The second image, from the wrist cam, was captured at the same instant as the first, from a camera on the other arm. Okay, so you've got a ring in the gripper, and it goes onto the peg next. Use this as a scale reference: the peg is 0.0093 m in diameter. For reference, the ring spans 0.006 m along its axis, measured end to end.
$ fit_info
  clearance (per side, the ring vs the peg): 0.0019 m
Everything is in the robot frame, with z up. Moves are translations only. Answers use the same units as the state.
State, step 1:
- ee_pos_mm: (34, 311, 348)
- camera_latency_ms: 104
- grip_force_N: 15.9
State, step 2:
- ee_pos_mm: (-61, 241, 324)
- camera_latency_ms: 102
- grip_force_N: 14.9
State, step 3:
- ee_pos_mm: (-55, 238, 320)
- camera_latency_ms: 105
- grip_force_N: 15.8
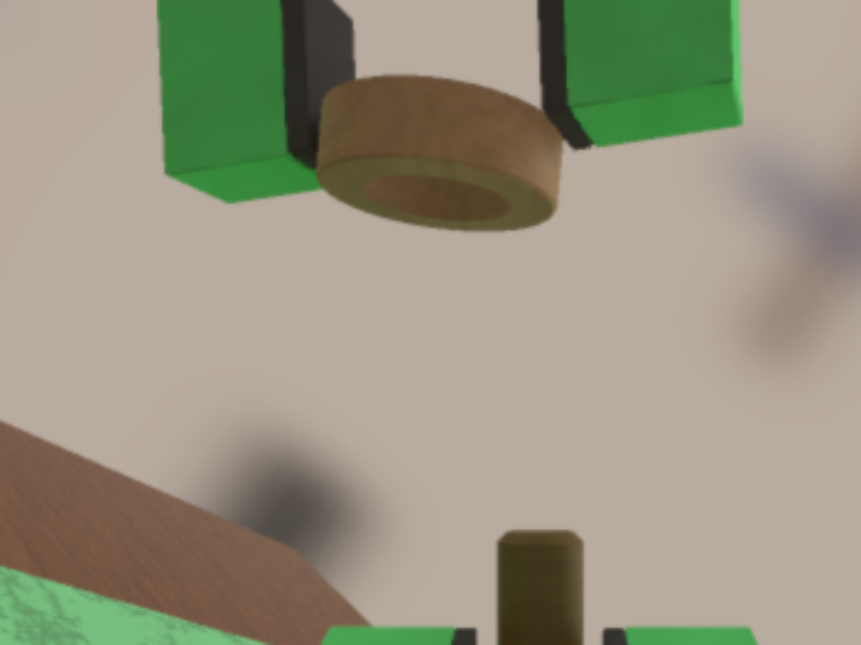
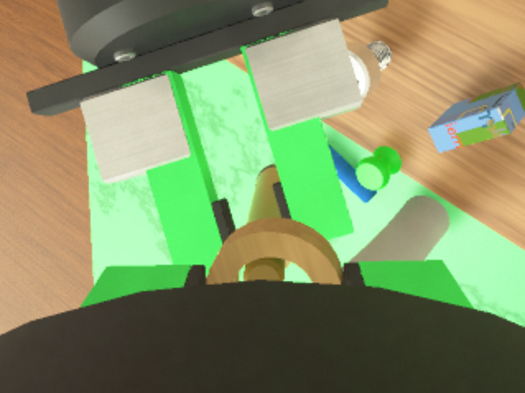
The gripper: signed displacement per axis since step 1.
(-89, -73, -28)
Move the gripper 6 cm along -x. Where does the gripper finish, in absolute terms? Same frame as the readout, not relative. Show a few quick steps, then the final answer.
Now at (-55, 238, 320)
Move by (-60, 0, 0)
x: -55 - 60 = -115
y: 238 + 0 = 238
z: 320 + 0 = 320
=> (-115, 238, 320)
